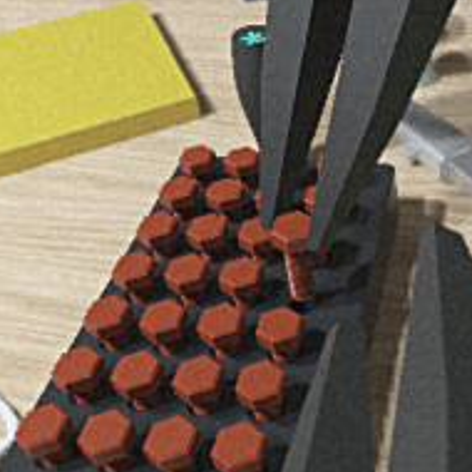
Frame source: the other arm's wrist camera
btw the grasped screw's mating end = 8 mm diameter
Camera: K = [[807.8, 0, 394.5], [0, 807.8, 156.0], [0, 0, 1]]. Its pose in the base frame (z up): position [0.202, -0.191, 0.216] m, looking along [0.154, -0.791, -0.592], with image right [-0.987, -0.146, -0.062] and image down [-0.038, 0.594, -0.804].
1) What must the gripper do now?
Shift the grasped screw 1.2 mm left and 0.9 mm farther from the camera. Then guide it straight in.
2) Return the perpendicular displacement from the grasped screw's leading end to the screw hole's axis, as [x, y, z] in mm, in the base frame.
[1.4, -0.4, 0.0]
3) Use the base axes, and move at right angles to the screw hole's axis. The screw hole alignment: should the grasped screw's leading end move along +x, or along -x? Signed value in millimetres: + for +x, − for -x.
1.4
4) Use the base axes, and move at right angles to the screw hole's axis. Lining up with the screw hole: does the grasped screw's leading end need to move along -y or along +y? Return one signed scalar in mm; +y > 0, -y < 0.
-0.4
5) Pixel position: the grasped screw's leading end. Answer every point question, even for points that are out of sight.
[303, 292]
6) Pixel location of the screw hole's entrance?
[301, 301]
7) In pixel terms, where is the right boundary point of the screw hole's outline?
[313, 299]
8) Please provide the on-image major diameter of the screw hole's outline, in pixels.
26 px
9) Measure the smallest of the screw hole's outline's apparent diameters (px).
19 px
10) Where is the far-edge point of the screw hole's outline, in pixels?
[299, 292]
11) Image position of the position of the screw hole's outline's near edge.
[302, 311]
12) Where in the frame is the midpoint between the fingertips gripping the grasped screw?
[292, 240]
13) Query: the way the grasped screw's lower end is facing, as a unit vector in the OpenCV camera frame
[0.04, 0.80, 0.59]
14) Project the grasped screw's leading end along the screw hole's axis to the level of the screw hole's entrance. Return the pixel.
[305, 303]
